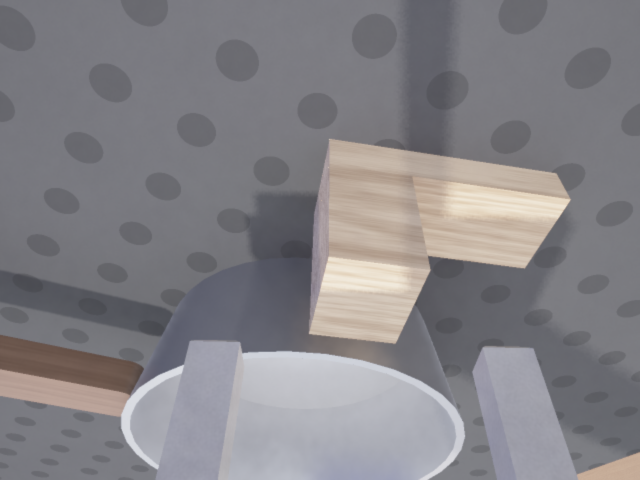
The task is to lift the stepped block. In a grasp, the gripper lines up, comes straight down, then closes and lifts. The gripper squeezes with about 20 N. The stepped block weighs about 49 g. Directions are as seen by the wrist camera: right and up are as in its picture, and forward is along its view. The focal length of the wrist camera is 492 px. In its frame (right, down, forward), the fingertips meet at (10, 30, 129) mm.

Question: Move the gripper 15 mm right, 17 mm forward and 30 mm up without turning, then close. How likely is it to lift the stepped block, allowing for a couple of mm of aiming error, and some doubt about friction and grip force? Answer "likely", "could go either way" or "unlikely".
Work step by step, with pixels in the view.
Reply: Open fingertips: (303, 237) and (508, 241)
Their height above the table: 39 mm
Way in: clear.
The fingers overlap it by 17 mm from their tips.
Width at the pads: 29 mm
Once gripped, the pads press on it about 5° from head-on.
Weight: about 49 g
Center of mass: (401, 227), 17 mm horizontally from the middle of where it's gripped
The pads can hold that.
Answer: likely

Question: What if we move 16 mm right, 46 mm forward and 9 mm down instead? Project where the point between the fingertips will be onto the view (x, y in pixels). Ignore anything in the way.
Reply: (393, 350)

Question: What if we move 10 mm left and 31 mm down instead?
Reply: (321, 473)

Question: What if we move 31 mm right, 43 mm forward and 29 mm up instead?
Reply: (438, 241)

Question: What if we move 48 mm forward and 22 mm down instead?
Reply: (348, 384)

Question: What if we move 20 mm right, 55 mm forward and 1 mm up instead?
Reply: (401, 317)

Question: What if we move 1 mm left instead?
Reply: (354, 353)

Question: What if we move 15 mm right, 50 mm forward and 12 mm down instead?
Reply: (390, 354)
